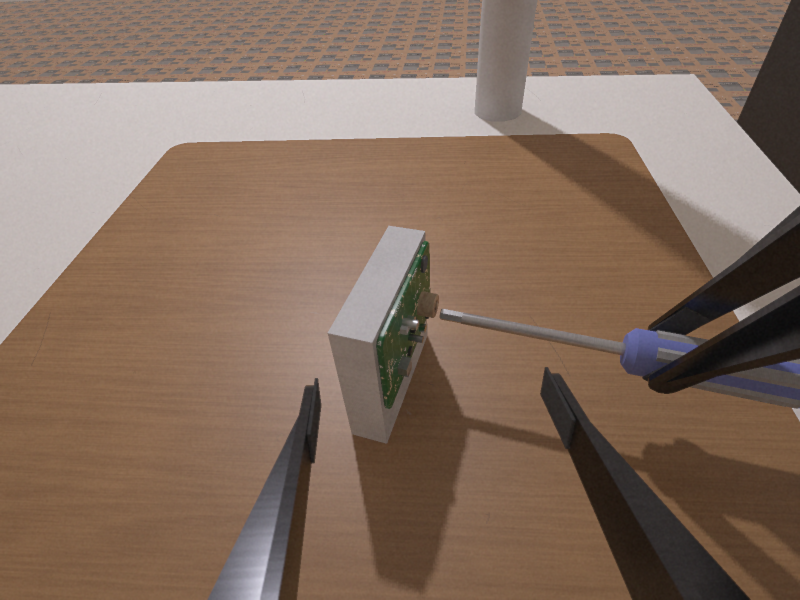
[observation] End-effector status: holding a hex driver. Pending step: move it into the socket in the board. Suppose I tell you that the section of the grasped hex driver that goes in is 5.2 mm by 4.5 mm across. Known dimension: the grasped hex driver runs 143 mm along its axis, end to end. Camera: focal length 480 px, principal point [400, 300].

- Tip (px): [440, 313]
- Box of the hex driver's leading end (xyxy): [439, 308, 441, 319]
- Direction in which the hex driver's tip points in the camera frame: [-0.95, -0.18, 0.25]
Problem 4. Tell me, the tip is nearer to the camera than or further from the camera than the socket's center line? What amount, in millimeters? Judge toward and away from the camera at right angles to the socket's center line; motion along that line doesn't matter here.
Can't tell exactly from this view: probably between 1 mm nearer and 10 mm further. A closer look or another angle would help.
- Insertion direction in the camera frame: [-0.95, -0.18, 0.26]
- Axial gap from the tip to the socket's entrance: 2 mm
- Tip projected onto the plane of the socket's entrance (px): [435, 313]
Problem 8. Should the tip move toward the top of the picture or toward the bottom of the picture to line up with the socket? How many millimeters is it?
3 mm up
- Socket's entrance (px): [436, 306]
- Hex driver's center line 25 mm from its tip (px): [496, 324]
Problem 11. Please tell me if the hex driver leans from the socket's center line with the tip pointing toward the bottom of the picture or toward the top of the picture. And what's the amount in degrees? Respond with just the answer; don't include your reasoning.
0 degrees
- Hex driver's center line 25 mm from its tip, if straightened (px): [496, 324]
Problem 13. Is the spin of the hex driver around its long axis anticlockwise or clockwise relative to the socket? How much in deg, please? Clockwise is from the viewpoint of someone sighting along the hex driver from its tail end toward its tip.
Unclear from this view: somewhere between 12 degrees clockwise and 28 degrees anticlockwise. A closer look or another angle would help.
